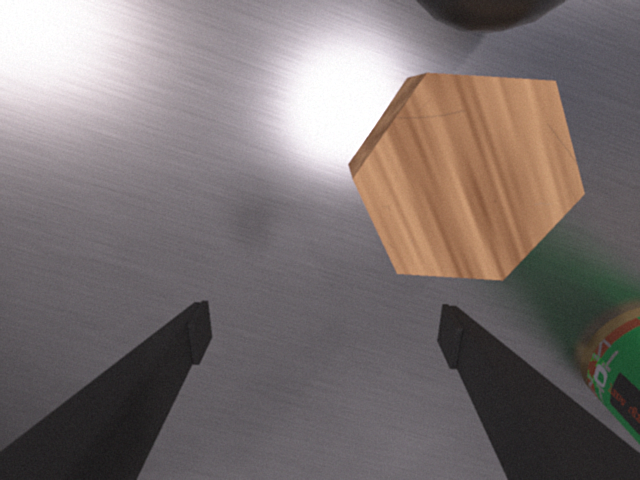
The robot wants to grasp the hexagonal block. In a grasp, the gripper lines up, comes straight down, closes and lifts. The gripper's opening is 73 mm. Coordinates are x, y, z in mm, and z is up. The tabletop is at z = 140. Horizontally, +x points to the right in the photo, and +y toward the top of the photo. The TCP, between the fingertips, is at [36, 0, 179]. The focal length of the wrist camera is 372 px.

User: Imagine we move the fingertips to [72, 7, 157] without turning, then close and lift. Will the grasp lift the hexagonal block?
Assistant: No.
